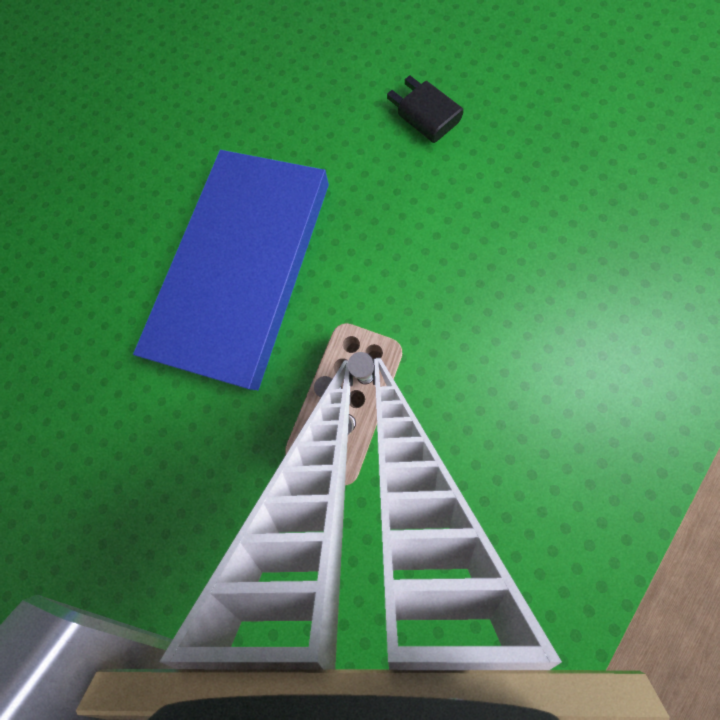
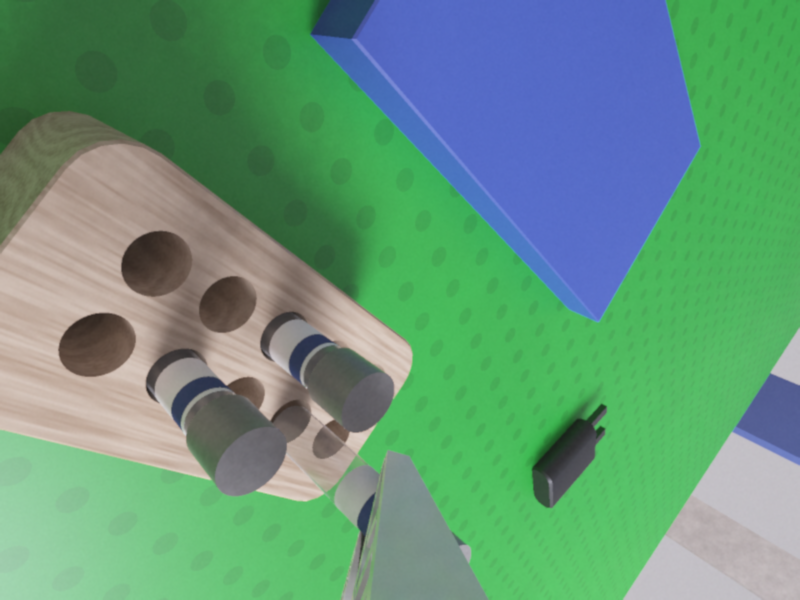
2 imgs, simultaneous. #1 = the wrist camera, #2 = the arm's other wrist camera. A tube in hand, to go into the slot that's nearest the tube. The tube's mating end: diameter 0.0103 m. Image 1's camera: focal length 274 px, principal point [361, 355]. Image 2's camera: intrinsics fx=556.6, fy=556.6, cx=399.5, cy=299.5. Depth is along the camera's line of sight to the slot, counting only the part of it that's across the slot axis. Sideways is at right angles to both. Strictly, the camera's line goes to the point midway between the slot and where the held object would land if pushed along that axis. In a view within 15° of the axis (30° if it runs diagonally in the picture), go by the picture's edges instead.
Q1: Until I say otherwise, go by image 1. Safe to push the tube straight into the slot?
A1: Yes. It's lined up and straight, so guide it straight in.
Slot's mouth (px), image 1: [365, 375]
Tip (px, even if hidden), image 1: [365, 376]
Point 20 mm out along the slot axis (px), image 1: [363, 371]
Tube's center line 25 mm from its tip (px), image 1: [363, 371]
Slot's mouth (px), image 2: [290, 422]
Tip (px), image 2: [289, 423]
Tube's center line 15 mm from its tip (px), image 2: [326, 459]
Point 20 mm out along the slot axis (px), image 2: [341, 470]
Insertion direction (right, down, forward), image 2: [-0.67, -0.37, 0.65]
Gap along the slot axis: 0.2 mm
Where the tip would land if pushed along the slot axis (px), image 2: [288, 423]
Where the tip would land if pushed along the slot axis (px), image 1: [365, 376]
